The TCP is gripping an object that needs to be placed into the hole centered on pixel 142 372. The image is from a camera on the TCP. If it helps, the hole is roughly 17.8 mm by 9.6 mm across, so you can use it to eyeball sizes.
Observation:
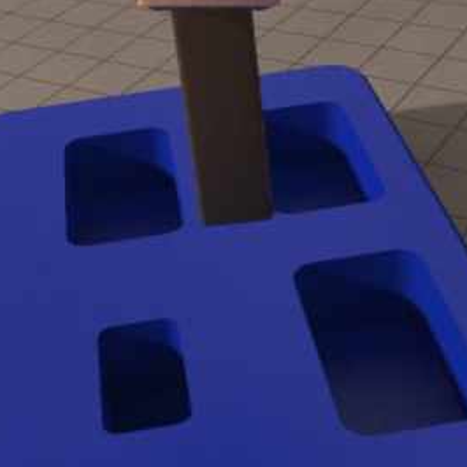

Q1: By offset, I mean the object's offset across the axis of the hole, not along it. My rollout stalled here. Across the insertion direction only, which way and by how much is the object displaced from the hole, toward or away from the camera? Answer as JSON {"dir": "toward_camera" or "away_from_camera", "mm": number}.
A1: {"dir": "away_from_camera", "mm": 2}

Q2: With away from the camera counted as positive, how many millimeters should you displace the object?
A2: -2 mm

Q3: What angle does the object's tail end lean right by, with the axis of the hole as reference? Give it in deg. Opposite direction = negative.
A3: -1.1

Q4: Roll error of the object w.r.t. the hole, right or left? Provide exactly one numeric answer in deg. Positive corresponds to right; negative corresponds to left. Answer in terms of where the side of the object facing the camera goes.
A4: -7.2

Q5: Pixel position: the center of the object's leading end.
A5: x=236, y=184

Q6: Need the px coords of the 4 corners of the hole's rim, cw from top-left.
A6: x=96, y=329, x=176, y=316, x=194, y=421, x=103, y=436

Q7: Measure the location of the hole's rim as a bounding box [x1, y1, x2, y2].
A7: [96, 316, 194, 436]

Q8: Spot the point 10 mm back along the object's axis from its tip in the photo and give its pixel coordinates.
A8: x=225, y=100

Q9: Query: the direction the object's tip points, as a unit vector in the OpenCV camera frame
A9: [0.12, 0.88, 0.46]

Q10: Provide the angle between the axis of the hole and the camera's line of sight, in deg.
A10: 49.4

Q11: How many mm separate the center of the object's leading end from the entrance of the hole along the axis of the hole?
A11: 21 mm

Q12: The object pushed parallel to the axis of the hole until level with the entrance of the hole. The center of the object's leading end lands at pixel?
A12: x=252, y=344

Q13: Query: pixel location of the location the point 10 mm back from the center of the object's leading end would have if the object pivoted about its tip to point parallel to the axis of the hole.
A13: x=227, y=100
